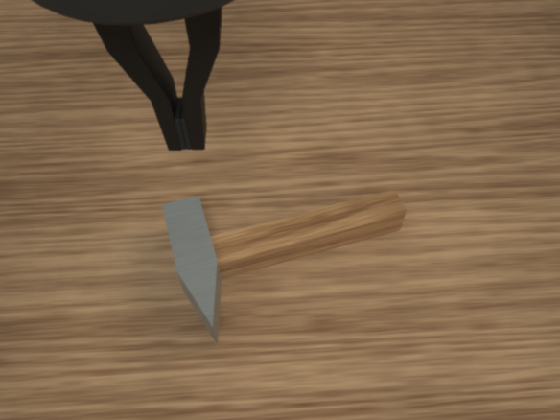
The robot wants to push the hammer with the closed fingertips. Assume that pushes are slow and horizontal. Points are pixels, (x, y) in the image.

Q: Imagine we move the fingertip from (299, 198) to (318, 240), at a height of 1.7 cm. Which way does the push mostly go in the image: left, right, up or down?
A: down

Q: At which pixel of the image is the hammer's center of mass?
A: (204, 254)

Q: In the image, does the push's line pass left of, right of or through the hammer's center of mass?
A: Right of it

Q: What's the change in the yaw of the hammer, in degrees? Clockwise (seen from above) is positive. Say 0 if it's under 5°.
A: 20
